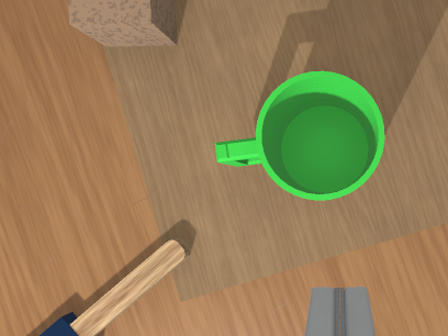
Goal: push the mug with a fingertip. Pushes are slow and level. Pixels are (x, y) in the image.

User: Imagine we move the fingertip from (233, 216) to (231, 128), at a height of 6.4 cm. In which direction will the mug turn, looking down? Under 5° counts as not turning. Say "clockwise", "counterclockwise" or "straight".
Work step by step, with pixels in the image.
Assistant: In the image, it goes mostly up.
The center of mass is at (314, 146). Projected to the push's height, it's at (311, 141).
The push's line passes left of the center of mass.
Pushing up, left of the center of mass, turns it clockwise.
Answer: clockwise
